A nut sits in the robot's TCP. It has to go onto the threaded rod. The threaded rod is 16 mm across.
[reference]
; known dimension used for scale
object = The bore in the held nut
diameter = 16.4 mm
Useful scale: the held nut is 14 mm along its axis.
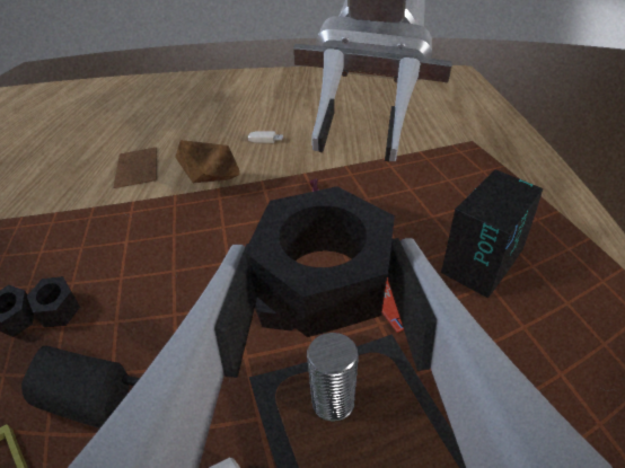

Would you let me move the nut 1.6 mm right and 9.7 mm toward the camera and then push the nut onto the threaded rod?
No. That move goes the wrong way. Swing the nut's rear end 3.3° away from the camera, pivoting on its leading end. Shift the nut 1.6 mm right and 9.7 mm away from the camera. Then slide it straight on.
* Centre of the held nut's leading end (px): [324, 279]
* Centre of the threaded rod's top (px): [332, 351]
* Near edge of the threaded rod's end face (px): [333, 371]
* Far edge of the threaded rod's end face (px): [332, 332]
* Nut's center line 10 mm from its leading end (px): [323, 247]
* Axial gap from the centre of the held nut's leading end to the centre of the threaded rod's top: 45.3 mm
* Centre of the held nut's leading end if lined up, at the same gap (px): [330, 247]
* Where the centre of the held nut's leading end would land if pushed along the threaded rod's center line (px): [327, 378]
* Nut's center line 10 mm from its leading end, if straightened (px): [323, 245]
